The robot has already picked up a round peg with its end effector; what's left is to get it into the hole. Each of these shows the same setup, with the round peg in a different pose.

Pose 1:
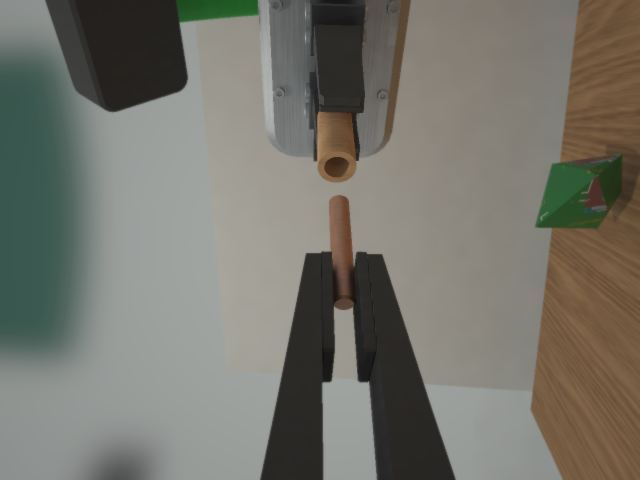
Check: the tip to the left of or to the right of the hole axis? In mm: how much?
0.0 mm
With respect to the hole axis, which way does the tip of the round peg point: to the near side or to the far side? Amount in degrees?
0.0°
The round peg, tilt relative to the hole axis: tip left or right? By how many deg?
0.0°
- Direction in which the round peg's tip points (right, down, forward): [-0.01, -0.73, 0.68]
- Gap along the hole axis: 13.3 mm

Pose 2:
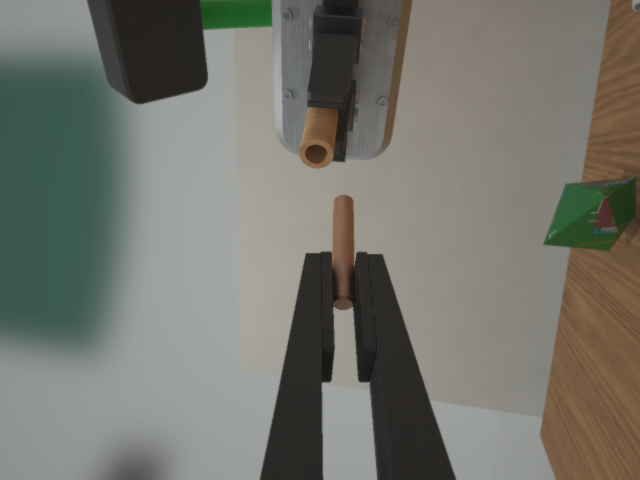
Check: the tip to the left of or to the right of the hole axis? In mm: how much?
8.8 mm right
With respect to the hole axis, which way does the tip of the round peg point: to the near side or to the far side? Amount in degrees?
2.1° to the near side
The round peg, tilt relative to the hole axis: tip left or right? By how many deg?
3.0° left
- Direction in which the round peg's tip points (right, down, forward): [0.03, -0.74, 0.68]
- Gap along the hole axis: 28.5 mm

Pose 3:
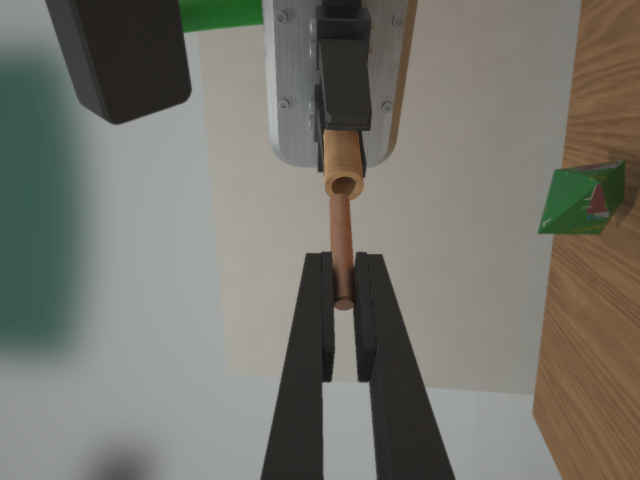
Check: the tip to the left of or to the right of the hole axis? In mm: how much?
1.4 mm left
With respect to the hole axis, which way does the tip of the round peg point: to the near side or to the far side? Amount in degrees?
1.5° to the near side
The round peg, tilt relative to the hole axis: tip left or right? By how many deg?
0.4° right
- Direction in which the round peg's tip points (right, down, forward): [-0.01, -0.75, 0.66]
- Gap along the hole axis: 9.1 mm

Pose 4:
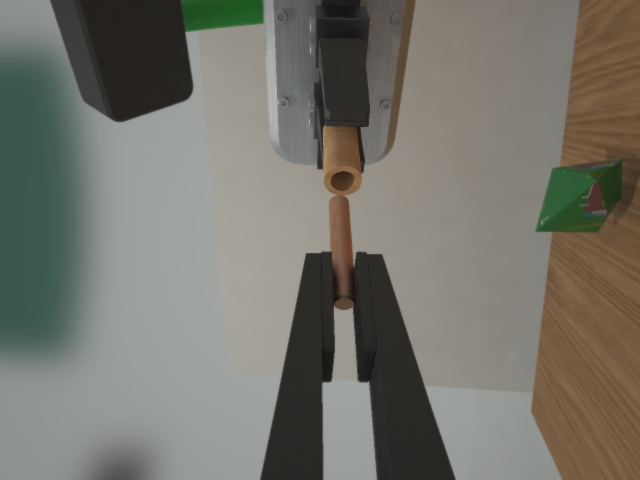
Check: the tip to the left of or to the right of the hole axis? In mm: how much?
1.4 mm left
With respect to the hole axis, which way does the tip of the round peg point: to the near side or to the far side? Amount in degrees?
0.0°
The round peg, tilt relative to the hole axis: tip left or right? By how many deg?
0.0°
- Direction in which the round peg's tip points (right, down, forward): [-0.01, -0.73, 0.68]
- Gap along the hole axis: 12.6 mm

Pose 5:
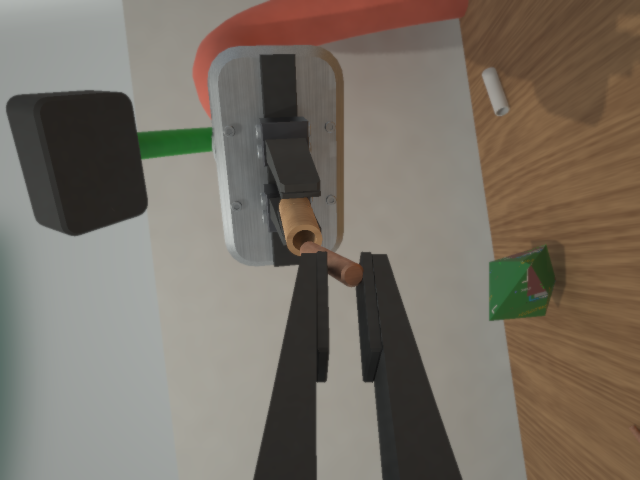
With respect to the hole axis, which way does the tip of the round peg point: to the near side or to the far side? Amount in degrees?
16.8° to the far side
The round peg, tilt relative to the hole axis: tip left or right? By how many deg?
13.2° left
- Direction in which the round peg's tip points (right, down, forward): [-0.32, -0.14, 0.94]
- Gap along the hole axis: 12.0 mm
